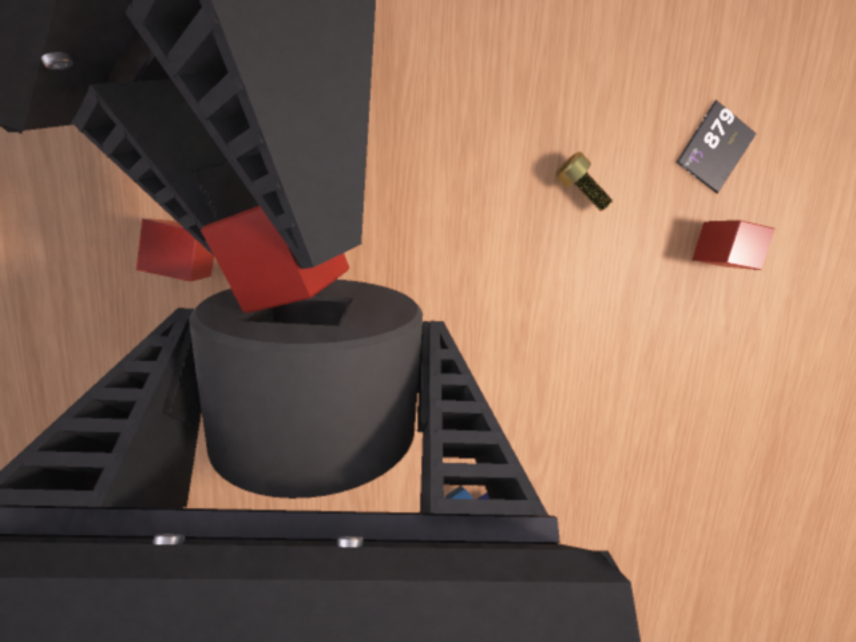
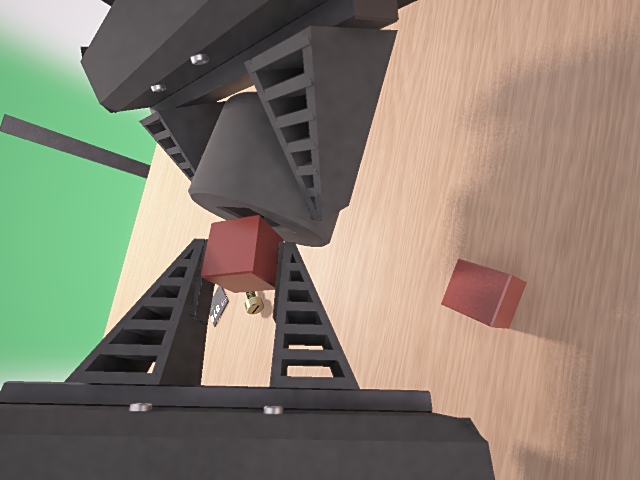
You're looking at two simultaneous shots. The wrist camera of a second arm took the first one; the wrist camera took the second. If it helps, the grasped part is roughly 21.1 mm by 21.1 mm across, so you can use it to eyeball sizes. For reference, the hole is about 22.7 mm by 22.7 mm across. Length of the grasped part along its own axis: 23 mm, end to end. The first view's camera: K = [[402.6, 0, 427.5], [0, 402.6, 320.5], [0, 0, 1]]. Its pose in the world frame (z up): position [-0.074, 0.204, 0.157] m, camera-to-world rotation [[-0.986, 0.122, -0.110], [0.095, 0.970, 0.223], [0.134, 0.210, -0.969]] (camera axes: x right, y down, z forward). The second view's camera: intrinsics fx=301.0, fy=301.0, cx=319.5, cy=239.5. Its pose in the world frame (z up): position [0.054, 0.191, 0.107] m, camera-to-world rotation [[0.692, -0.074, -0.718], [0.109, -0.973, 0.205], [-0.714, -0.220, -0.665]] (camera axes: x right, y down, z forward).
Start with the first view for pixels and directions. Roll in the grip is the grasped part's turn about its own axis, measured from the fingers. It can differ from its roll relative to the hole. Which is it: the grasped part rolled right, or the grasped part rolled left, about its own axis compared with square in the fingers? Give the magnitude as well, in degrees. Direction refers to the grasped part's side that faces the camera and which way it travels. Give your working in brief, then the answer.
Across its leading end, its midline runs from [271, 298] to [330, 283]
Square in the fingers, that would run from [281, 292] to [321, 289]
So it's rolled about 21° right
Answer: Right, 21 degrees

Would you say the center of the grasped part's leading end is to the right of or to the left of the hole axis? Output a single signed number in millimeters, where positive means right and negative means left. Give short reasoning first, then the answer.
Leading end at [300, 291], hole at [301, 307]
Gap along the axis ≈ 5.0 mm
Pushed straight in, it lands at [300, 308]
Its miss has a component of 0.3 px left
Scale that way ≈ 3.86 px/mm
Offset = 0.3 / 3.86 = 0.1 mm
Answer: -0.1

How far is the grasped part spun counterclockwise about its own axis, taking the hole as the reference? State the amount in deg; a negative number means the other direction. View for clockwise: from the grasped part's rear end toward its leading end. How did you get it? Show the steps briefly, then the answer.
Across its leading end, its midline runs from [271, 298] to [330, 283]
Matched to the hole, that would run from [266, 302] to [334, 279]
So it's rolled about 20° clockwise
Answer: -20

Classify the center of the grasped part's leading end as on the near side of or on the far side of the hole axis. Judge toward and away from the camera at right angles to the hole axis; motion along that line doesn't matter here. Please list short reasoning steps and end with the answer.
The first view: leading end at [300, 291], hole at [301, 307]
The second view: leading end at [249, 230], hole at [255, 219]
Let g be the gap along the axis, d the offset away from the first view's camera, and s the offset to the right in the first view
s ≈ -0.1 mm
In the first view it looks 4.5 mm out along the axis: 0.95 g + 0.31 d = 4.5
In the second view it looks -0.6 mm across the axis (right is positive): 0.95 d - 0.31 s = -0.6
Solving: g = 5.0 mm, d = -0.7 mm
Answer: Near side

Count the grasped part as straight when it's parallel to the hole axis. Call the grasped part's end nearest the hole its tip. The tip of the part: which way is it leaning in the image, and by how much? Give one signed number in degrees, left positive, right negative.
-21°
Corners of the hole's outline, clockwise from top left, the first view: [242, 319], [271, 294], [349, 298], [336, 324]
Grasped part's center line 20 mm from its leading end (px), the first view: [266, 217]
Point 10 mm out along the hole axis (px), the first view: [299, 271]
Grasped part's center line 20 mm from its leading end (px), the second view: [243, 277]
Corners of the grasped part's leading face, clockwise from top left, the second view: [214, 222], [259, 214], [281, 237], [241, 243]
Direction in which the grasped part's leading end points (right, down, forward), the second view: [0.02, -0.90, 0.44]
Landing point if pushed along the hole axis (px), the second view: [253, 219]
